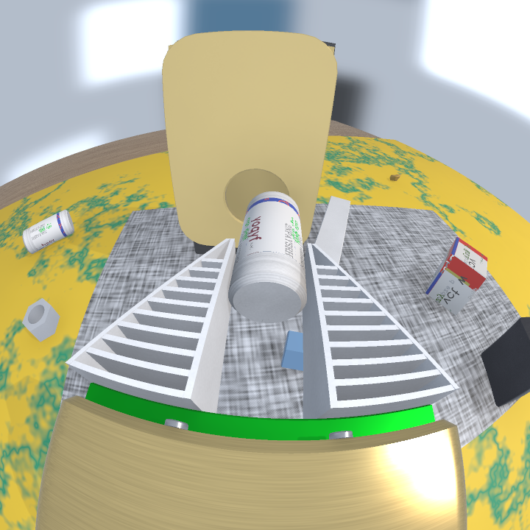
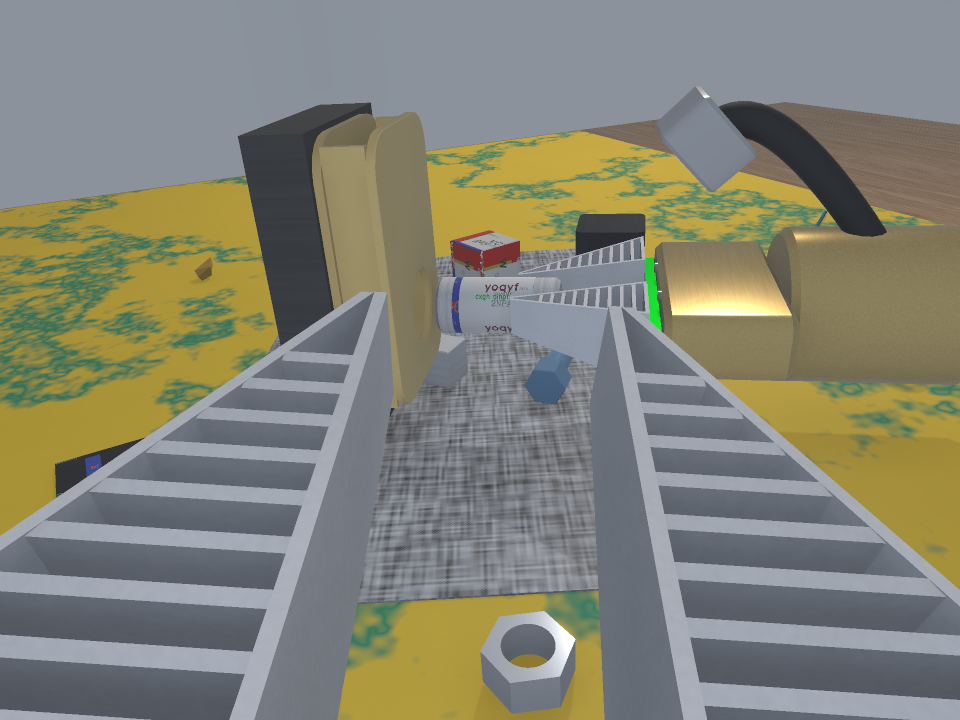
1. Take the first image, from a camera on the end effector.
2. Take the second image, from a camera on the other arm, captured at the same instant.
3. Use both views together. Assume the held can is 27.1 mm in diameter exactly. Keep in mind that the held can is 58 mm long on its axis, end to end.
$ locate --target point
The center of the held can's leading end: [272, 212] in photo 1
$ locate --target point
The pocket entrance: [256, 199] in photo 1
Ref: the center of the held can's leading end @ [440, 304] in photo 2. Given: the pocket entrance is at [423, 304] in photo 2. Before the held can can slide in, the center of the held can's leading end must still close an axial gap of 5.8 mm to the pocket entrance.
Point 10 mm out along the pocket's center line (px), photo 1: [254, 209]
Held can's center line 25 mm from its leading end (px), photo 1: [271, 242]
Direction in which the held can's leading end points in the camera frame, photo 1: [0.05, -0.68, 0.73]
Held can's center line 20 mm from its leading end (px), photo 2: [480, 305]
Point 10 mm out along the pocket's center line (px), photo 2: [443, 304]
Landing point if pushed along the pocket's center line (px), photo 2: [428, 304]
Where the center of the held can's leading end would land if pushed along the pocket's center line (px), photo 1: [273, 207]

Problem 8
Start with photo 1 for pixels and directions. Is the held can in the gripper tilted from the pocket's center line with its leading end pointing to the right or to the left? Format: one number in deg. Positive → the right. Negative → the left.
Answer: 0.1

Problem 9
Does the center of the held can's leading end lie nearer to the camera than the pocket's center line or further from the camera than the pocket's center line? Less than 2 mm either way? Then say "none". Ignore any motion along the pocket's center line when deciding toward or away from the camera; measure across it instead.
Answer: Further

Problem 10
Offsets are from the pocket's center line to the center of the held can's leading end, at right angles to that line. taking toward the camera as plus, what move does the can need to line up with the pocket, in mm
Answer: +3 mm

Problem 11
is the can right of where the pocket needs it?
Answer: yes
